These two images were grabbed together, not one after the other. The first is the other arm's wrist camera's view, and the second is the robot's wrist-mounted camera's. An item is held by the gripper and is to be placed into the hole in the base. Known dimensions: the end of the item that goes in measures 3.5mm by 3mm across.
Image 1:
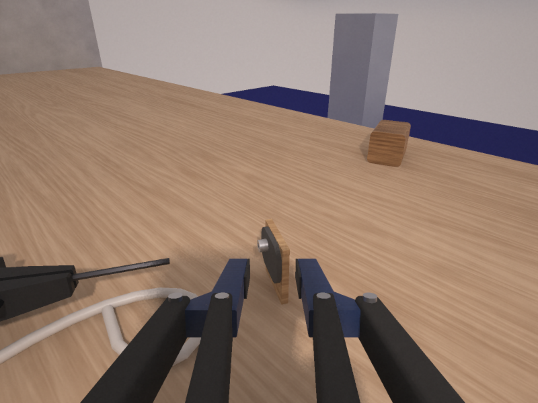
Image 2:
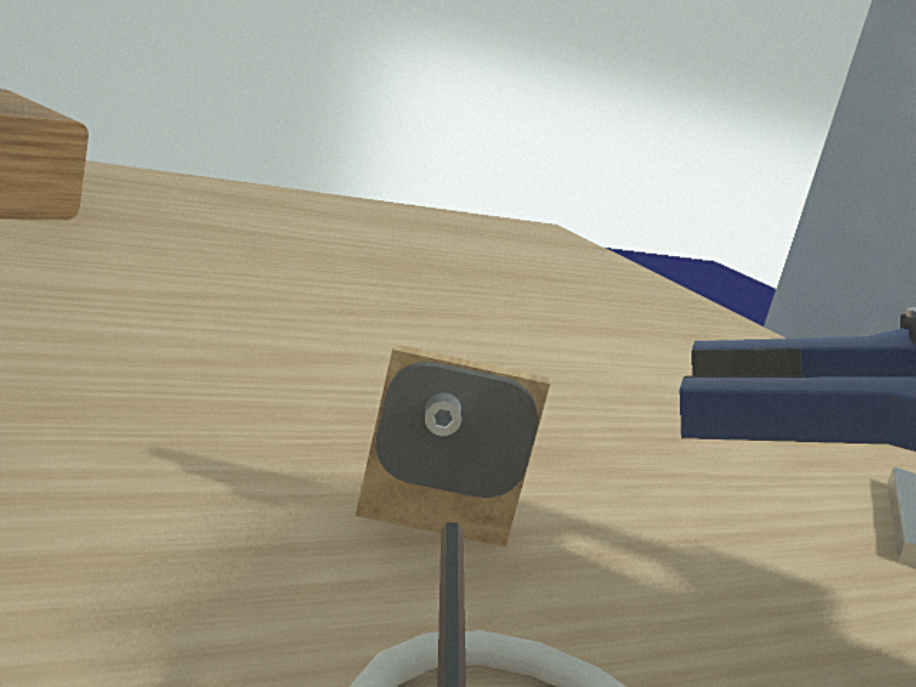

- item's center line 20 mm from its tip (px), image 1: [131, 267]
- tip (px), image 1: [169, 260]

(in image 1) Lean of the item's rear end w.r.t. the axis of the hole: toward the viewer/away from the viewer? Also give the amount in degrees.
0°
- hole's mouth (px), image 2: [443, 418]
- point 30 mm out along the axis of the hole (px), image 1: [208, 254]
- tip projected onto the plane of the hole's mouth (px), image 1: [259, 245]
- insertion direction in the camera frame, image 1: [0.96, -0.13, 0.26]
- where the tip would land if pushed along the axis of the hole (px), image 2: [452, 412]
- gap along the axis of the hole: 51.4 mm

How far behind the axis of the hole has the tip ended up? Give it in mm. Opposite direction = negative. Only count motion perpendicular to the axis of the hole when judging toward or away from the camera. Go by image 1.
-2.3

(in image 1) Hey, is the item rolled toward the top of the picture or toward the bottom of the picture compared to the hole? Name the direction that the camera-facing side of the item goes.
up
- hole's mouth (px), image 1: [258, 246]
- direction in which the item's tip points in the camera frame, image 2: [0.00, -0.30, 0.96]
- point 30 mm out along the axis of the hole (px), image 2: [441, 480]
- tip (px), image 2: [452, 530]

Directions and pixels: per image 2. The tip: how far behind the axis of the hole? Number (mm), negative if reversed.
-1.4

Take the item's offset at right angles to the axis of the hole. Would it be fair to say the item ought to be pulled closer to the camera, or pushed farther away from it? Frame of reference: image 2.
pushed
